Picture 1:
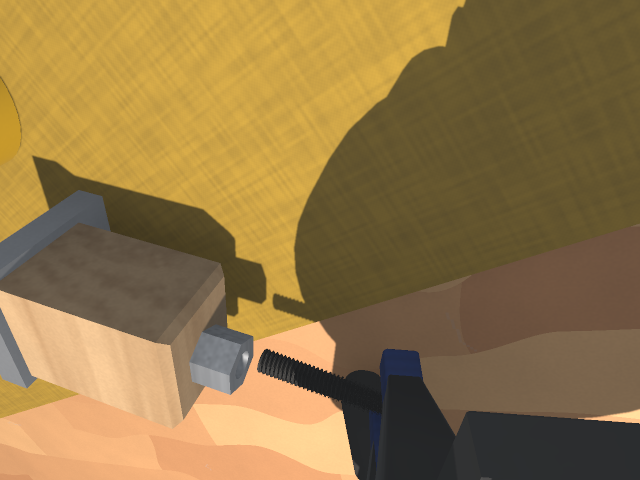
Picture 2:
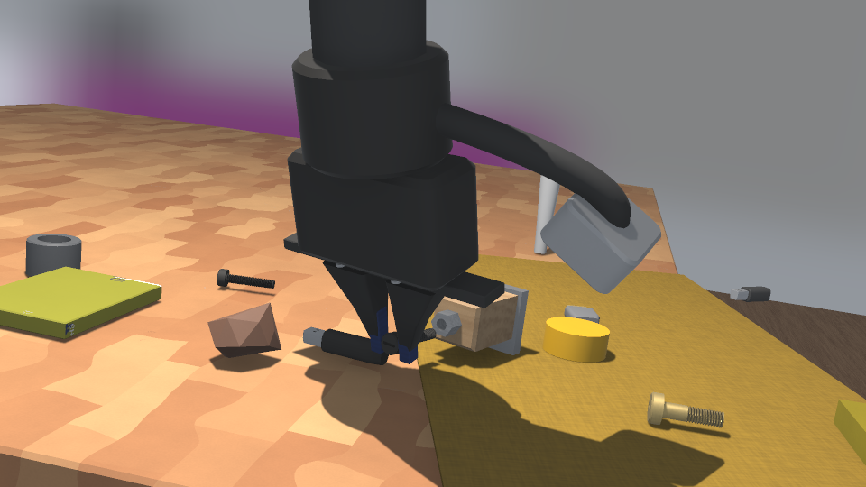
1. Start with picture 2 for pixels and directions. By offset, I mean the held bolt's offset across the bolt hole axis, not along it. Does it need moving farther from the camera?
No.

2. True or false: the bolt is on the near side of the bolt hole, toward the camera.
False

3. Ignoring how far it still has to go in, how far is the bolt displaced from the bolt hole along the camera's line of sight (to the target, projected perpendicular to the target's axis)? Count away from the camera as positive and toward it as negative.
+5.7 mm

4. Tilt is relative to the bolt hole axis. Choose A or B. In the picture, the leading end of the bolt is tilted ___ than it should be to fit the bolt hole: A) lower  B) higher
A

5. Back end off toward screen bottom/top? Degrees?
Toward screen top, 2°

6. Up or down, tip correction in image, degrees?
Up 2°

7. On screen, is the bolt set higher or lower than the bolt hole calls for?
lower

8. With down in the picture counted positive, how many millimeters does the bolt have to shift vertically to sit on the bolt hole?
-3.1 mm

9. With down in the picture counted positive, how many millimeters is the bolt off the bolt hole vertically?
3.1 mm
